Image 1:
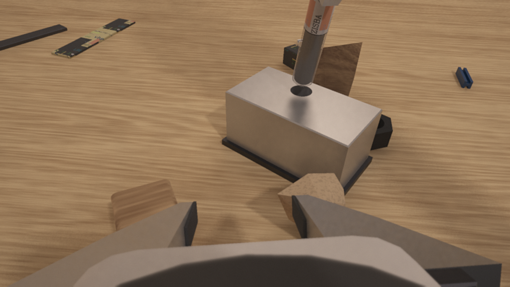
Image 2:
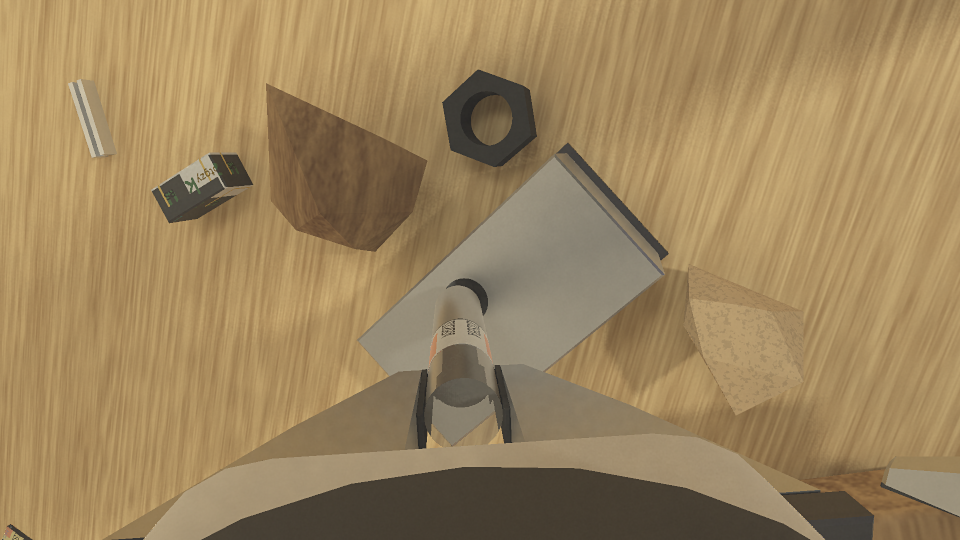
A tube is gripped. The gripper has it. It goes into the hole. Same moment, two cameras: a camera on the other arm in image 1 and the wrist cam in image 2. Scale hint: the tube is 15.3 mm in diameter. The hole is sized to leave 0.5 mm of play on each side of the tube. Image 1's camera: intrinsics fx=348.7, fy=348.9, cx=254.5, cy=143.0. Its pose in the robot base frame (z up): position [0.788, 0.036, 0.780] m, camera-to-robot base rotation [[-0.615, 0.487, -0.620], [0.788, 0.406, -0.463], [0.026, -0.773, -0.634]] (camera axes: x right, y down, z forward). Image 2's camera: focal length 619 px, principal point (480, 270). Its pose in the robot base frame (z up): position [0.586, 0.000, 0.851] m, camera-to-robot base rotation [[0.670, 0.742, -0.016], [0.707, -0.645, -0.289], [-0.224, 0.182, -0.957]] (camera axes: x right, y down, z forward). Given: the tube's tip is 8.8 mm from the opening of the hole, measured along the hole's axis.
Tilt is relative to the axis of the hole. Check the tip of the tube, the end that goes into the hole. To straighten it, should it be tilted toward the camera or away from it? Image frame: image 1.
Toward the camera
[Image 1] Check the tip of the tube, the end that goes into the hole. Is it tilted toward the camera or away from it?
Away from it
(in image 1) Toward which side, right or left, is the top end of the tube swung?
right
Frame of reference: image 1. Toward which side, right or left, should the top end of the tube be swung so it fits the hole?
left
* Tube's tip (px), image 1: (302, 79)
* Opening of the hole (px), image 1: (301, 90)
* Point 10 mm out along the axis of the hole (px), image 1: (302, 78)
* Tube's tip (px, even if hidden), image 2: (457, 307)
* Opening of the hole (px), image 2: (465, 301)
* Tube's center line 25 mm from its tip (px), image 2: (458, 326)
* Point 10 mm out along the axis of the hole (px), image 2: (457, 308)
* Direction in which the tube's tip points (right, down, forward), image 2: [-0.05, -0.17, 0.98]
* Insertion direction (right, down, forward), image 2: [0.22, -0.18, 0.96]
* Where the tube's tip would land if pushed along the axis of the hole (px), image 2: (464, 301)
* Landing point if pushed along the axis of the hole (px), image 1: (301, 90)
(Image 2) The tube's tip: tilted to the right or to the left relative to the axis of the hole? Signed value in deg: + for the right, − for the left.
-15.7
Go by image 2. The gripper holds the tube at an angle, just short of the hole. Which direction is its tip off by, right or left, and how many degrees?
Left, 15.7 degrees
